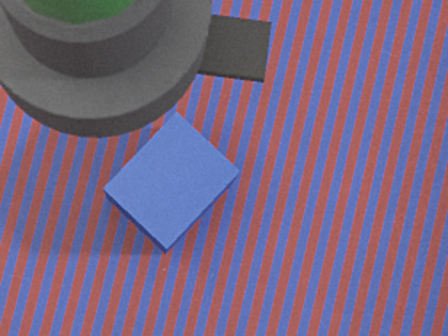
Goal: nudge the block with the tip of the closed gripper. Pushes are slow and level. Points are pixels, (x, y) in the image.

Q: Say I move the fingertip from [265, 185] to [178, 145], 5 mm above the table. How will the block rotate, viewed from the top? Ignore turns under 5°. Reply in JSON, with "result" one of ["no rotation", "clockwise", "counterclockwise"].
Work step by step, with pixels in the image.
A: In the image, it goes mostly left.
The center of mass is at [171, 185]. Projected to the push's height, it's at [170, 190].
The push's line passes above the center of mass.
Pushing left, above the center of mass, turns it counterclockwise.
Answer: {"result": "counterclockwise"}
